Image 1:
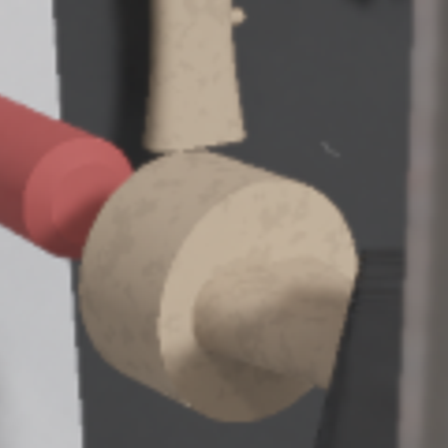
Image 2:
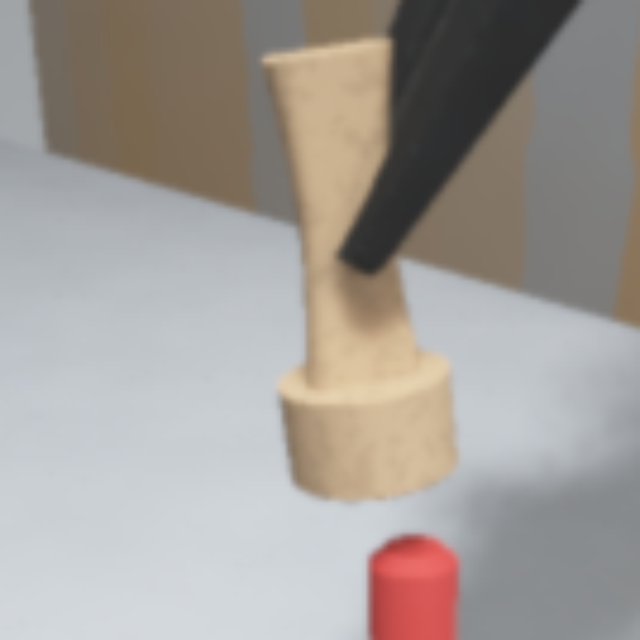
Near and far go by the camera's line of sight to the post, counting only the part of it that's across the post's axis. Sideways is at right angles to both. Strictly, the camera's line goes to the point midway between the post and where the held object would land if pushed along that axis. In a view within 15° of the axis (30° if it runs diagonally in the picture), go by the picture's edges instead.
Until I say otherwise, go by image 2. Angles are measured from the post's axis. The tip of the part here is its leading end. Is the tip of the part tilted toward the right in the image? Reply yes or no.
yes

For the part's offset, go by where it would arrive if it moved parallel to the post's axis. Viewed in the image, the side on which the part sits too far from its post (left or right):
Left

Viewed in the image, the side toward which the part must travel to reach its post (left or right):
Right

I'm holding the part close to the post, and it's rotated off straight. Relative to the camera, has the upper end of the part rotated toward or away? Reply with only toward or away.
toward

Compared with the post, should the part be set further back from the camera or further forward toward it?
Further forward

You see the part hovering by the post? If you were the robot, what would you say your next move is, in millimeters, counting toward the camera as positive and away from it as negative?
+2.8 mm

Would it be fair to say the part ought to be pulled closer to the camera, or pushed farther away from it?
pulled
